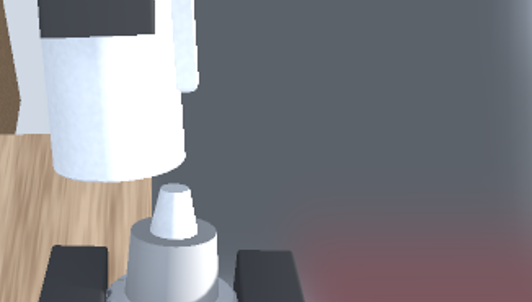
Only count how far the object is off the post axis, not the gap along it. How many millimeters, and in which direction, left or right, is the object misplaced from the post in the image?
7.4 mm, left

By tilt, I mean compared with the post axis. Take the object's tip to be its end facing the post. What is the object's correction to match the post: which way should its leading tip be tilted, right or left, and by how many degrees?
Left, 6 degrees

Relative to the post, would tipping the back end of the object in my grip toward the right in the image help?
Yes

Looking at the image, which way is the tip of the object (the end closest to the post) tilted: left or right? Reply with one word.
right

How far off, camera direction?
2.8 mm too close to the camera.
